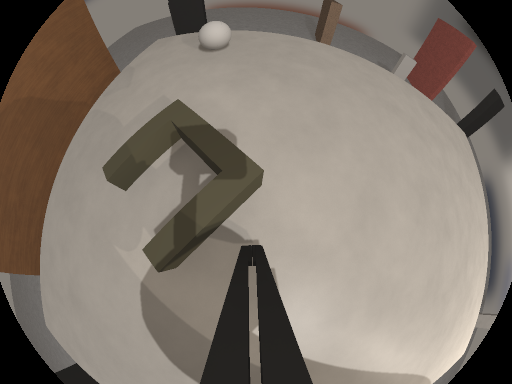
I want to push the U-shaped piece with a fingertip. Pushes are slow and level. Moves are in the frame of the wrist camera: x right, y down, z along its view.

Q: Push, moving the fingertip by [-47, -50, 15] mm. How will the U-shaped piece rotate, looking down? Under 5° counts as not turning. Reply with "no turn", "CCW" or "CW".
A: no turn
